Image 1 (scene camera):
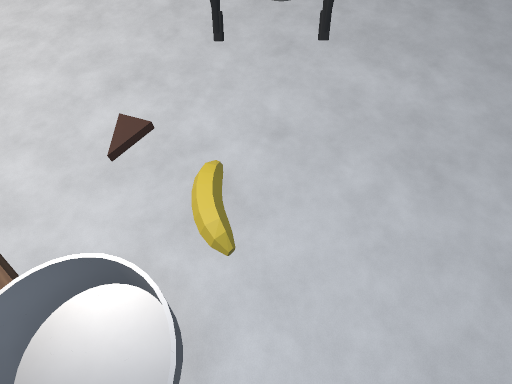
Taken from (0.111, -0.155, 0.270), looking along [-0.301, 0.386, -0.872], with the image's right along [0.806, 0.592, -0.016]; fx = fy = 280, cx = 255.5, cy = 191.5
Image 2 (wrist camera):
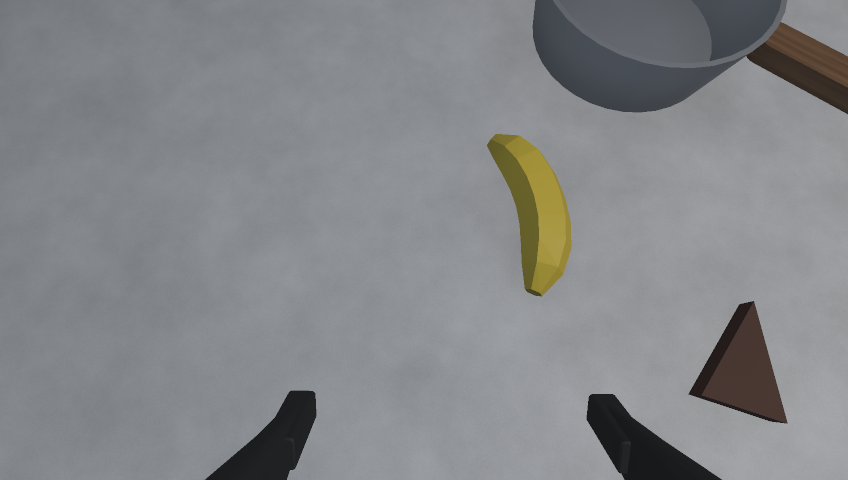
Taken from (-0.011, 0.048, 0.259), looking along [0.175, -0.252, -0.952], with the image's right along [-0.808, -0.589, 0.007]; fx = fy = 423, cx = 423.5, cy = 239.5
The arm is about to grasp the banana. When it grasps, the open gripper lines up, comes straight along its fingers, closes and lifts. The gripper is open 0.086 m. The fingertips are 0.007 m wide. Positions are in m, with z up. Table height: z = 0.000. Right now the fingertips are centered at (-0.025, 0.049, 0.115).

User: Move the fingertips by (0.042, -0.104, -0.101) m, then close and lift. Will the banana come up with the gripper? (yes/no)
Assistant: no
